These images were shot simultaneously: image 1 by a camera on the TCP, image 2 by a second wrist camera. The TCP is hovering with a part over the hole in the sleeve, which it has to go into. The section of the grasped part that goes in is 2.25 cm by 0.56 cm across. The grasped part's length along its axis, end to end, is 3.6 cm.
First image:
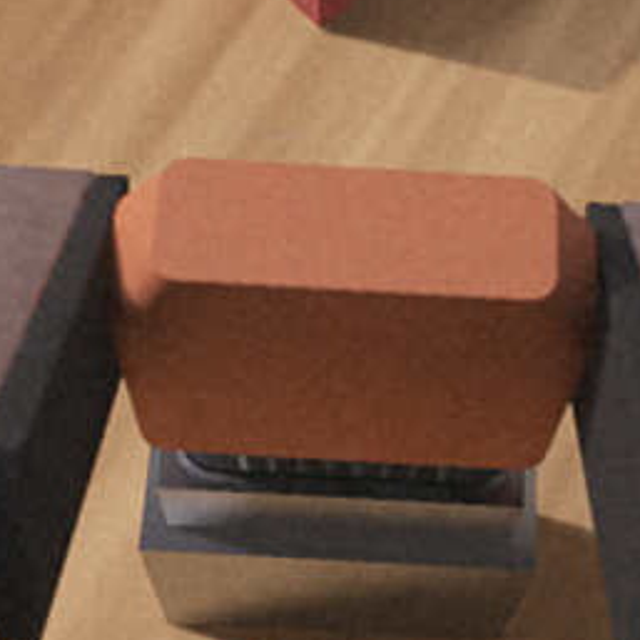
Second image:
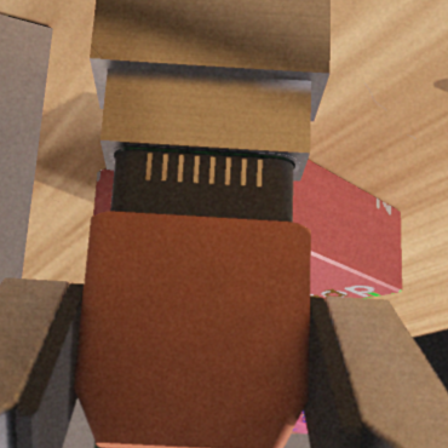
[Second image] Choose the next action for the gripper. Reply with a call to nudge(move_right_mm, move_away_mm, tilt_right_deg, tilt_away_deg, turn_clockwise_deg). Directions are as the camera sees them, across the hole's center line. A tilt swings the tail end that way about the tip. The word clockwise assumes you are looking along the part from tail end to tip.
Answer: nudge(0.0, 0.0, 0, 0, 0)
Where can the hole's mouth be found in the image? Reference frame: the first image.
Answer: [344, 438]
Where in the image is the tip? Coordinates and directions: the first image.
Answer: [344, 437]
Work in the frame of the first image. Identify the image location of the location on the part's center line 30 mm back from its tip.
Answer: [354, 269]
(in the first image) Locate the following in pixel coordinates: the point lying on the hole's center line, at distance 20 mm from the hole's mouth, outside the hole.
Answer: [350, 336]
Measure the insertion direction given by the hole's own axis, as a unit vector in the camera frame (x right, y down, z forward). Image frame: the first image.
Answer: [-0.04, 0.45, 0.89]
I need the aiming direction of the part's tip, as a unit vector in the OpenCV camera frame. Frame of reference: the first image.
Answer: [-0.04, 0.45, 0.89]
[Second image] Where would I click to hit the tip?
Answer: [204, 162]
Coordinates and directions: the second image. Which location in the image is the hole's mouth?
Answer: [204, 161]
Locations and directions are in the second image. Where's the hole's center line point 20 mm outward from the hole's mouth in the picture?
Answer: [195, 315]
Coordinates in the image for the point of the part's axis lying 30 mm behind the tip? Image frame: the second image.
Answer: [190, 401]
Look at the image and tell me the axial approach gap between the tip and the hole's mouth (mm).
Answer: 0.2 mm
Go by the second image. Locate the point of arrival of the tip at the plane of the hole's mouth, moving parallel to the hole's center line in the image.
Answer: [204, 161]
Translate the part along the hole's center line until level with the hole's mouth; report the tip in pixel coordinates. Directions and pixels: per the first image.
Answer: [344, 438]
